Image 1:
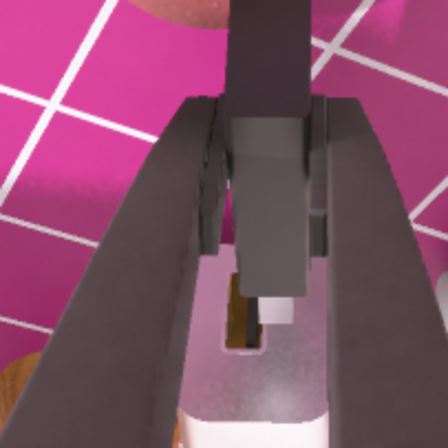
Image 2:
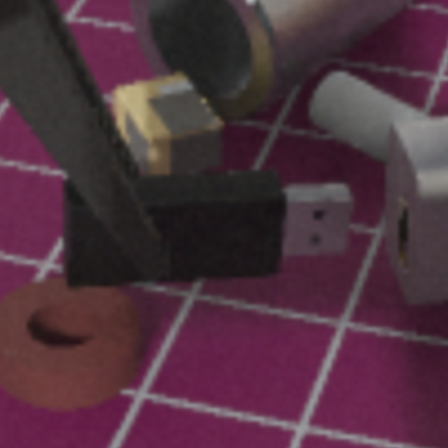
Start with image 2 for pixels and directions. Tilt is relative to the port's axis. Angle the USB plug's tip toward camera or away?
toward
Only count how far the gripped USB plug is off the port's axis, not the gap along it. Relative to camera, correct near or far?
Near
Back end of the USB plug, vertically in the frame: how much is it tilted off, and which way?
2.6°, up
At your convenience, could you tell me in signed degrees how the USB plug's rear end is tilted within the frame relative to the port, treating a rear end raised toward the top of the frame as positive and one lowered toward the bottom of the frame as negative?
+2.6°
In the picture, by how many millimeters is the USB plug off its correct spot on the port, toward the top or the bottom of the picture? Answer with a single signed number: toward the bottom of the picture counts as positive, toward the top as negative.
-4 mm
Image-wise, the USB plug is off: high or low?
High
